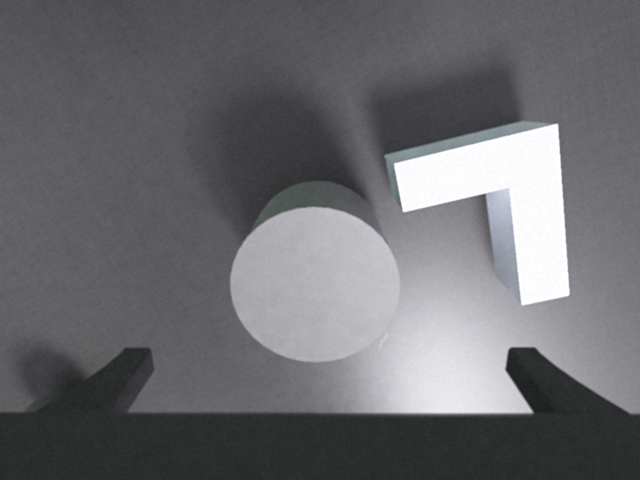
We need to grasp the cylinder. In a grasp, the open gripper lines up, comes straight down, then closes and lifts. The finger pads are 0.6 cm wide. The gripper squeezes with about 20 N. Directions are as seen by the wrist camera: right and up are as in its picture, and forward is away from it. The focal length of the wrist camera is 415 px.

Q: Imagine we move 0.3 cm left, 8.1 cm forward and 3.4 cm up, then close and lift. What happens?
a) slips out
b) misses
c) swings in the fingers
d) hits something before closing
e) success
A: e
